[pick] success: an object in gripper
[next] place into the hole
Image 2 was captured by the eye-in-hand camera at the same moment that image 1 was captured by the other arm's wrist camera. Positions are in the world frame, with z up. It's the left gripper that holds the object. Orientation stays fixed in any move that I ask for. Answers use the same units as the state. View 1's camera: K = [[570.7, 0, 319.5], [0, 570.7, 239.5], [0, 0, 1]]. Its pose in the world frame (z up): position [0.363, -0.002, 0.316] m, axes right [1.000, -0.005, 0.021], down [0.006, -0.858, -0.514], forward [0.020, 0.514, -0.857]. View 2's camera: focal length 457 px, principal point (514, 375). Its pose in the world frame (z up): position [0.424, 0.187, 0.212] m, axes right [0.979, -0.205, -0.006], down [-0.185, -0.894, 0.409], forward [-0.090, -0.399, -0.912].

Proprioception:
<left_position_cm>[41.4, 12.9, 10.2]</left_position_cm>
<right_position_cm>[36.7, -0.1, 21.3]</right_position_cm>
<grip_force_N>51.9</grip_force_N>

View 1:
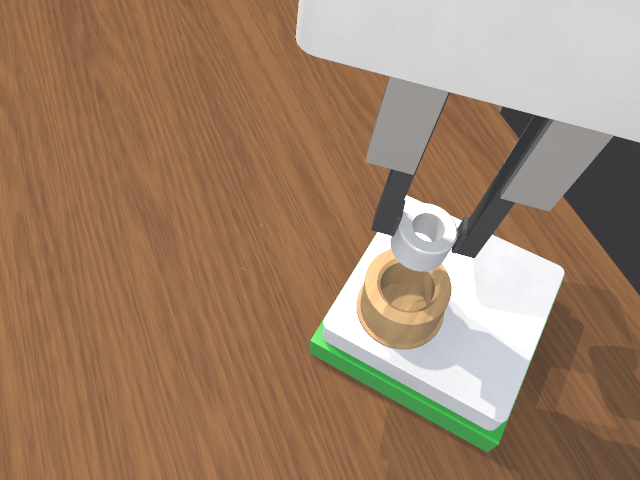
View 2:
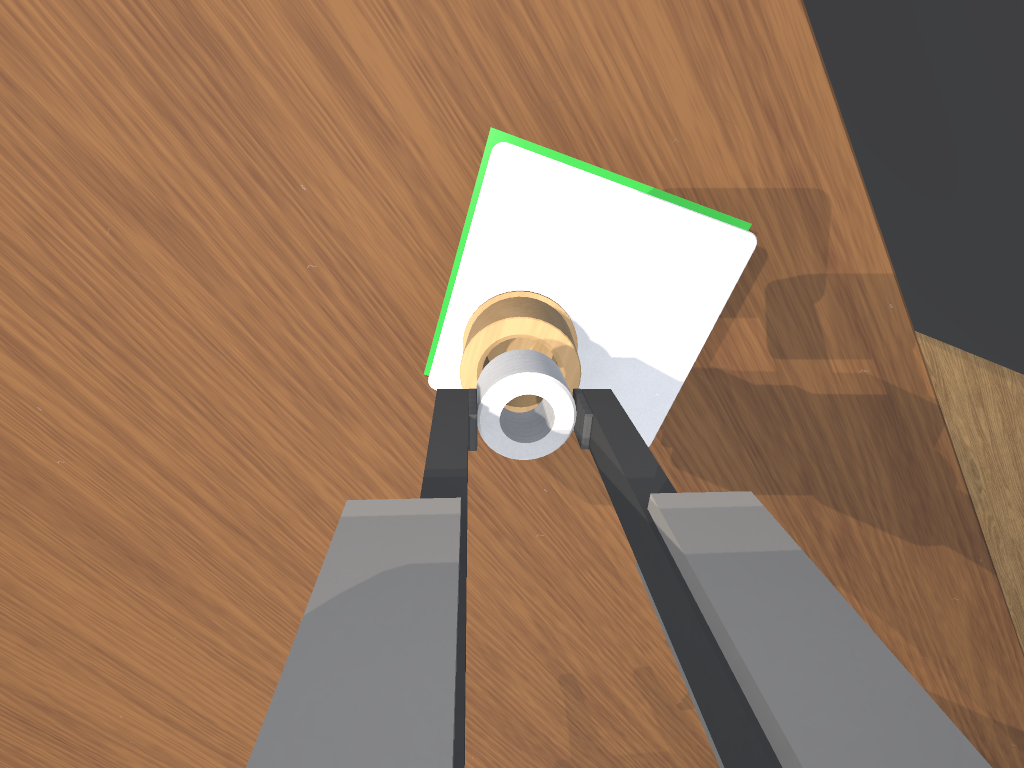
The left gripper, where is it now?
[41.4, 12.9, 10.2]

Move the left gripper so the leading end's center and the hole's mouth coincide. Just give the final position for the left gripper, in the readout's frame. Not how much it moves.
[41.3, 12.2, 7.6]
